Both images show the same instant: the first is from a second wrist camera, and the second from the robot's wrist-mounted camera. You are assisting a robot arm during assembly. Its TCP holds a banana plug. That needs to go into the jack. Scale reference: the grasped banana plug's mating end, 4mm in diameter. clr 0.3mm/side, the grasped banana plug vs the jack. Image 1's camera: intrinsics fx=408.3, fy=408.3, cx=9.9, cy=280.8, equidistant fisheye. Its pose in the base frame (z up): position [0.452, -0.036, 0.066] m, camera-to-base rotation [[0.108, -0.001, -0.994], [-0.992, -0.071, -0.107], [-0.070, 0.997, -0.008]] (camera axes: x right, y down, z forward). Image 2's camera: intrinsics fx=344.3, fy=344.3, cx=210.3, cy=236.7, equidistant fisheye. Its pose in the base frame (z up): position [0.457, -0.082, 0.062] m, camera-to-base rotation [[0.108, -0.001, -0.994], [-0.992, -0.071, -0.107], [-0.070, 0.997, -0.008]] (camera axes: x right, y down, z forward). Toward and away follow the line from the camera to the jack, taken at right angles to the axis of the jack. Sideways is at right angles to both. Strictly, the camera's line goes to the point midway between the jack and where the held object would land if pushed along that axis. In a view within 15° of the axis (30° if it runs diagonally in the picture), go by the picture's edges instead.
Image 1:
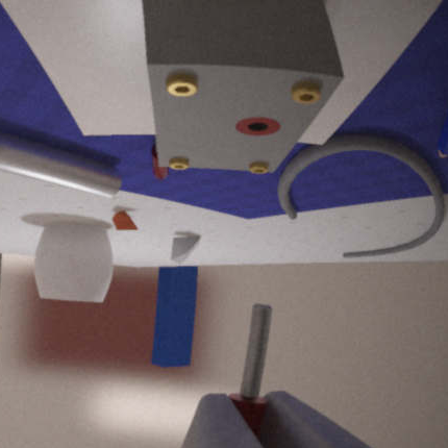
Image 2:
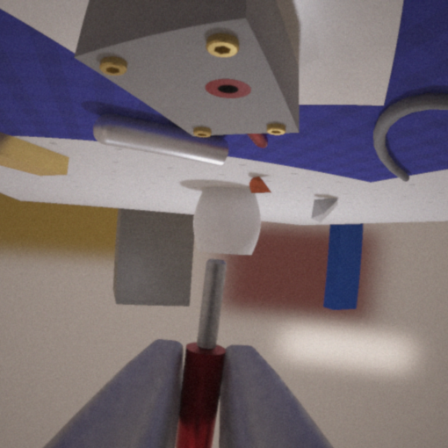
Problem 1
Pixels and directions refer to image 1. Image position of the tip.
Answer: [262, 304]

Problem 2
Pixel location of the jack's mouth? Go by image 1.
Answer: [258, 126]

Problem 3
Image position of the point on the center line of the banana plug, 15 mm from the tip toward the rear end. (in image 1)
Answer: [251, 382]

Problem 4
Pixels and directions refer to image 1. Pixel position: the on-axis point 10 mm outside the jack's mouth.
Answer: [261, 173]

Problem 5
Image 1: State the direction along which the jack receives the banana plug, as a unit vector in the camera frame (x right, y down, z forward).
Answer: [0.07, -1.00, 0.01]

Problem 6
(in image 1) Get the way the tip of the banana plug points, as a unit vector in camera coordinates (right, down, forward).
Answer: [0.12, -0.99, 0.01]

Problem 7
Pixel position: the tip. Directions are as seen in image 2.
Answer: [216, 259]

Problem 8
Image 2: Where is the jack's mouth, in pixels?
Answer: [228, 88]

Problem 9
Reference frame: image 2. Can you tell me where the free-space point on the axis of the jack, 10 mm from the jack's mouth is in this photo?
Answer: [225, 132]

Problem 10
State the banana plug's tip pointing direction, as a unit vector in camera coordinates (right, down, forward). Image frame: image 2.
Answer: [0.12, -0.99, 0.01]

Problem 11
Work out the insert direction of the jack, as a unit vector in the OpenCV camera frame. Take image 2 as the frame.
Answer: [0.07, -1.00, 0.01]

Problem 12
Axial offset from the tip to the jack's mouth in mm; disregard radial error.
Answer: 35.6 mm

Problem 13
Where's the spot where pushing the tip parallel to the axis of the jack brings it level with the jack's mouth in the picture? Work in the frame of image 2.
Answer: [228, 87]

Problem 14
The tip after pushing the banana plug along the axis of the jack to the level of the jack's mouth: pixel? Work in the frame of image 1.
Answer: [260, 125]

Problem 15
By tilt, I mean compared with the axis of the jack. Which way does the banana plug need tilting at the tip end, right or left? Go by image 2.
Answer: Left

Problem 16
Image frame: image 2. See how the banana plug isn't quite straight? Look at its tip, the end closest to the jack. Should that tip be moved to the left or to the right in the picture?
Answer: Left

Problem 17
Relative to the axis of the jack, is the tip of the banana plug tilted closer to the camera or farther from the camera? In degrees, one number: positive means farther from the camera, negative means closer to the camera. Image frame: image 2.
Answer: 0

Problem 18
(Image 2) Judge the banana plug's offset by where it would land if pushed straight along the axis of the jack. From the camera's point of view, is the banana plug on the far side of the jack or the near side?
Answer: The near side
